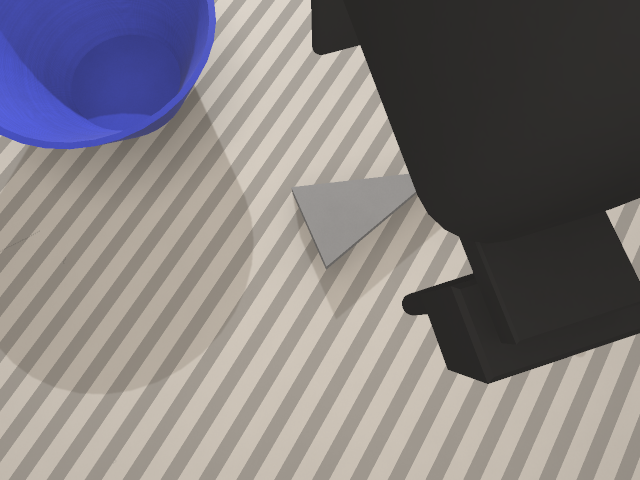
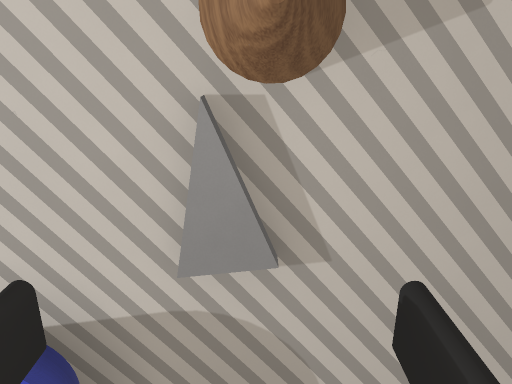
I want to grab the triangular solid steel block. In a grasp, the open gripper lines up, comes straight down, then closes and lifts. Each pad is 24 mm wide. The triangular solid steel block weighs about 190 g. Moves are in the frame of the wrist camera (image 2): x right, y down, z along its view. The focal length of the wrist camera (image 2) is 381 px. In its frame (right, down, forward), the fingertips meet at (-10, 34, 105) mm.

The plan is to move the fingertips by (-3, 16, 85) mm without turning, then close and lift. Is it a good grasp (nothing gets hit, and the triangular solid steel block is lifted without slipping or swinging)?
No

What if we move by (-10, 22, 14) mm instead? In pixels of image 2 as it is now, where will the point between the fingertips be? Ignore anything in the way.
(191, 370)

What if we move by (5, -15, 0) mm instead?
(236, 258)
